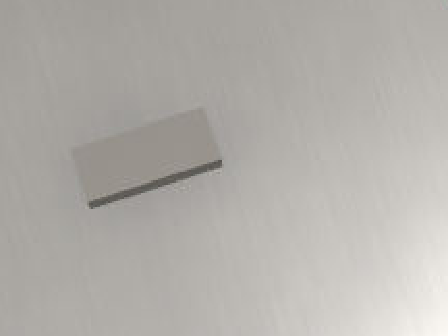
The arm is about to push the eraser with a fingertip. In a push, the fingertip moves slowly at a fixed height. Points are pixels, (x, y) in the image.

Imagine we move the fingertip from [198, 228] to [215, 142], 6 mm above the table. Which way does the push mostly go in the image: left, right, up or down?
up

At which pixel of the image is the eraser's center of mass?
[146, 158]

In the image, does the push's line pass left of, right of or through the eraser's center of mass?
Right of it

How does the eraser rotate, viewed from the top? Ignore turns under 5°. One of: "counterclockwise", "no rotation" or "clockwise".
counterclockwise
